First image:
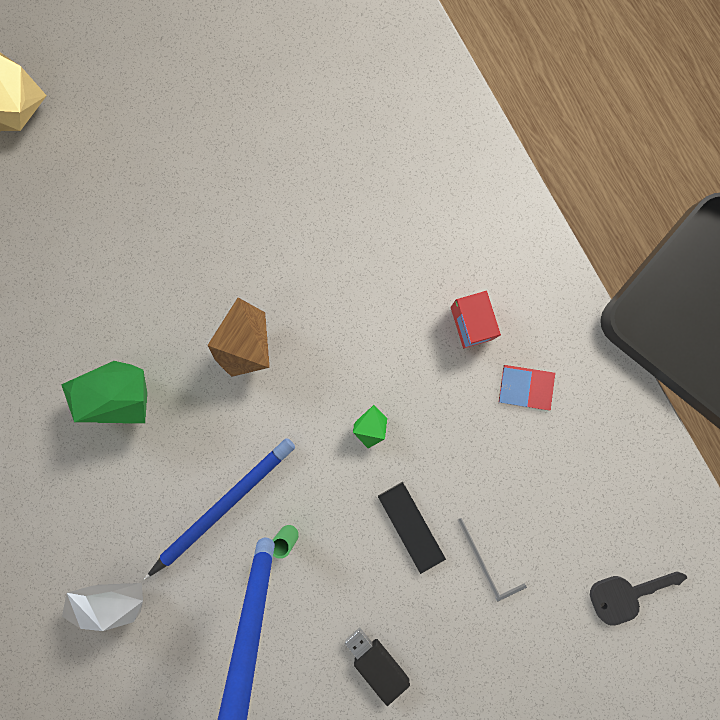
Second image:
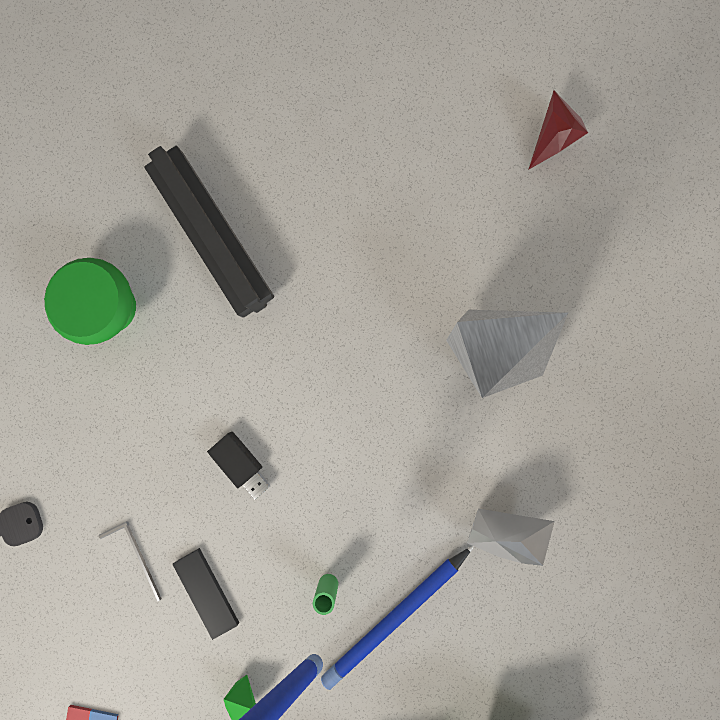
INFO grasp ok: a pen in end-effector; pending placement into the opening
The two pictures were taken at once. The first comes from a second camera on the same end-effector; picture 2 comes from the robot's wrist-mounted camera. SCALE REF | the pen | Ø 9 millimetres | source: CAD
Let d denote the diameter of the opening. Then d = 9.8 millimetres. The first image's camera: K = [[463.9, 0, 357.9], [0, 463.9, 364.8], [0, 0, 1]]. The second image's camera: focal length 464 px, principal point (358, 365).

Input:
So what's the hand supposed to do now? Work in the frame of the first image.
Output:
Tilt the pen's rear end 7 degrees left and 18 degrees up in the image, pivoting on its leading end. Move the pen 1.19 cm down in the image. Then push it straight in.
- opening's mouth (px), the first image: (280, 547)
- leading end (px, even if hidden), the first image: (265, 544)
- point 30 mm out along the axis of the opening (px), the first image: (267, 565)
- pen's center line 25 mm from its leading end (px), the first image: (259, 578)
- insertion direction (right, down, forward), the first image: [0.04, 0.09, 1.00]
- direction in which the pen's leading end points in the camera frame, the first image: [-0.08, -0.23, 0.97]
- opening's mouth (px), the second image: (323, 603)
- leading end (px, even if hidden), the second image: (314, 664)
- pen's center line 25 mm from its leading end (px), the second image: (300, 678)
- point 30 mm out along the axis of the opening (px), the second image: (316, 632)
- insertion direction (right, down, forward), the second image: [0.04, 0.03, 1.00]
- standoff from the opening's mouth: 3.59 cm
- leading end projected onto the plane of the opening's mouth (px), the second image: (323, 625)
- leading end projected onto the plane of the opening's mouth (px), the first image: (280, 526)

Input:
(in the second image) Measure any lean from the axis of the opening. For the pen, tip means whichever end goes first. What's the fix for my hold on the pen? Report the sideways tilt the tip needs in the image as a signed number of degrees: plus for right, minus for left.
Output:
-11°

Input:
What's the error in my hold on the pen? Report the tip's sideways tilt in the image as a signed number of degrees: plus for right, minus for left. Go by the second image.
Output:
11°
